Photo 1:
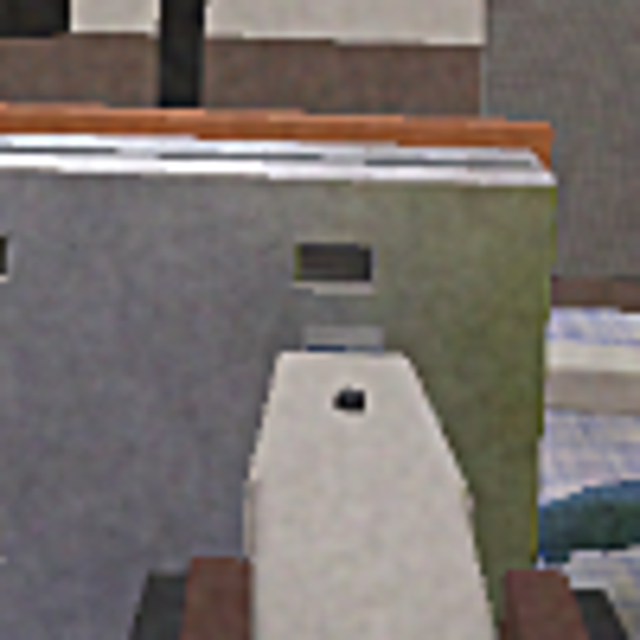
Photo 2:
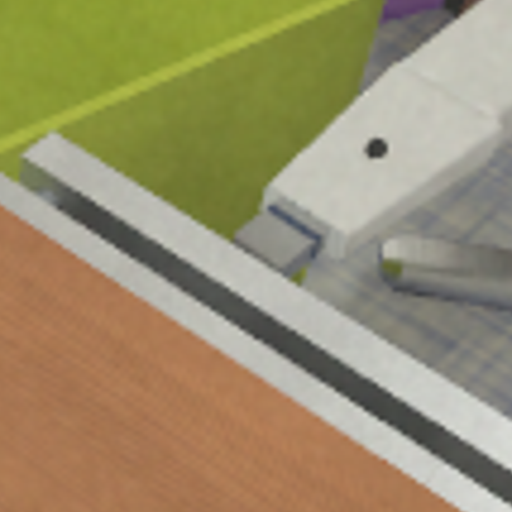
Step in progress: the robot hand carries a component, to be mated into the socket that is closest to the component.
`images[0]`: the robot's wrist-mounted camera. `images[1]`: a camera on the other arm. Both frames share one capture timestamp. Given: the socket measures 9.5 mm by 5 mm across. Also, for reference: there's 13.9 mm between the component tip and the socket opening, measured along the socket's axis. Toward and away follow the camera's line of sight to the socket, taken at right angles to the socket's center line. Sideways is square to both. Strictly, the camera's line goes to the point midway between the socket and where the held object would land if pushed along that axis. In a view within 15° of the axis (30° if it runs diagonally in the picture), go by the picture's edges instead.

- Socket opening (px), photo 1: (334, 267)
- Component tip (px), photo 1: (340, 343)
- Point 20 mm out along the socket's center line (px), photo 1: (346, 320)
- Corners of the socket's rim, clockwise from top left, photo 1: (298, 247), (372, 249), (371, 287), (296, 285)
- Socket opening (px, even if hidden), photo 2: (200, 290)
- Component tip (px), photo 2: (254, 262)
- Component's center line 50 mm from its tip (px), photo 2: (452, 102)
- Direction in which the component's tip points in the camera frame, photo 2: [-0.70, 0.57, -0.42]
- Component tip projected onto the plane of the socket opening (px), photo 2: (195, 314)
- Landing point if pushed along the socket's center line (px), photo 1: (332, 304)

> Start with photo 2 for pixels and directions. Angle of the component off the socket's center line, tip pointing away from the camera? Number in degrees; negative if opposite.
1

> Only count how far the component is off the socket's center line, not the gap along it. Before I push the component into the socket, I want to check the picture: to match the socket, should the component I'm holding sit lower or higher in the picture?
higher

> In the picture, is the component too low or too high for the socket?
It's too low in the picture.

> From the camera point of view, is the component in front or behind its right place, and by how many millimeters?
Behind, 4.5 mm

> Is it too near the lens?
No

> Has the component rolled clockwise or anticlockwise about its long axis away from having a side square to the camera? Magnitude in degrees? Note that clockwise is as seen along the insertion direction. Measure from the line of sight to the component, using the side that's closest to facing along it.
Unclear from this view: probably between 35° clockwise and 7° clockwise. A closer look or another angle would help.
